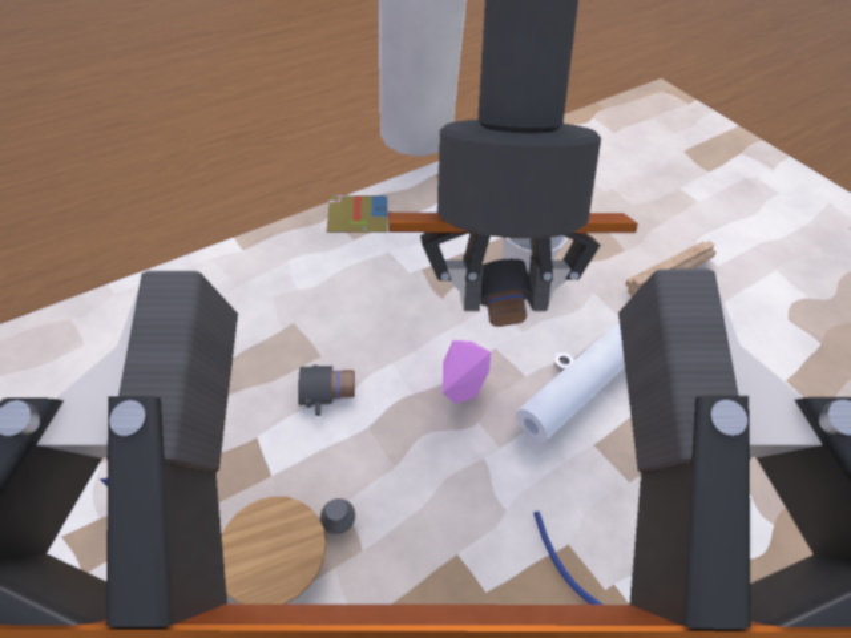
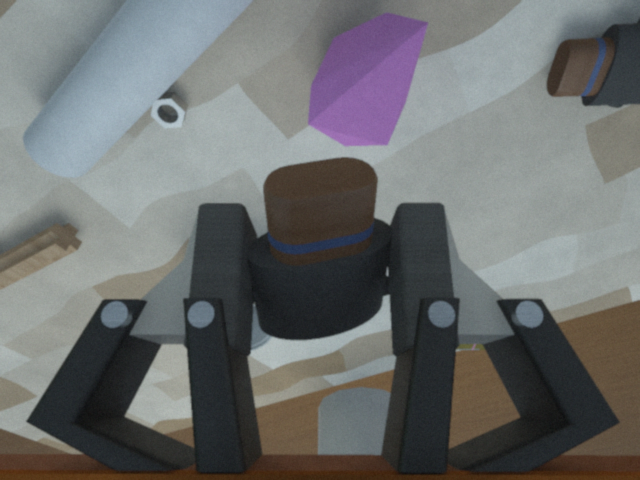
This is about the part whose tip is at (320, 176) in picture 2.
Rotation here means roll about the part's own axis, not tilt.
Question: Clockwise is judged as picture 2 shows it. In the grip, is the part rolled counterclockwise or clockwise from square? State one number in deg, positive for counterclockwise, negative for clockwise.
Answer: 16
